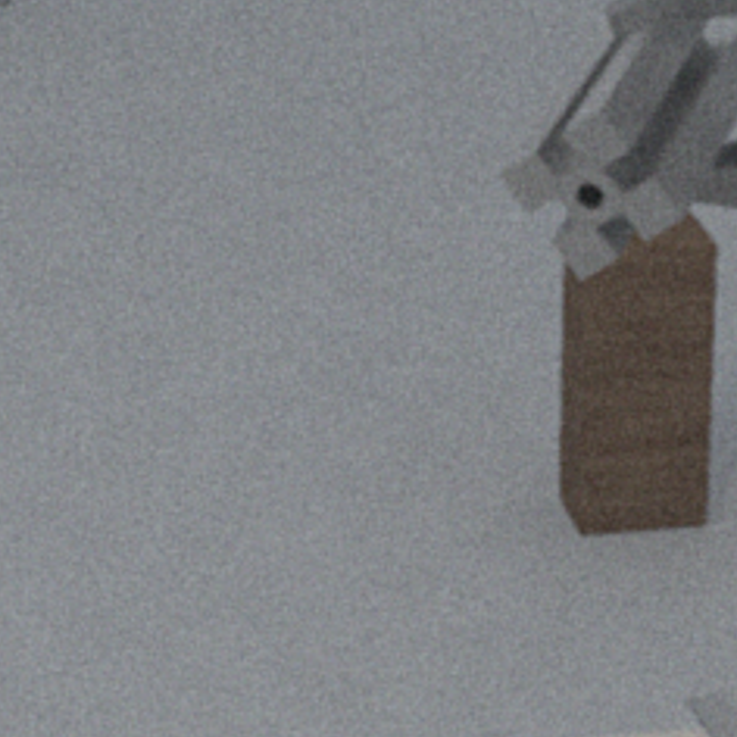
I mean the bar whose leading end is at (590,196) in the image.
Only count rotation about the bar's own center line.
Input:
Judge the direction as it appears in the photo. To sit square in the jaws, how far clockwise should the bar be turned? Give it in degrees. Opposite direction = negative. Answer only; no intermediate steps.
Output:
27
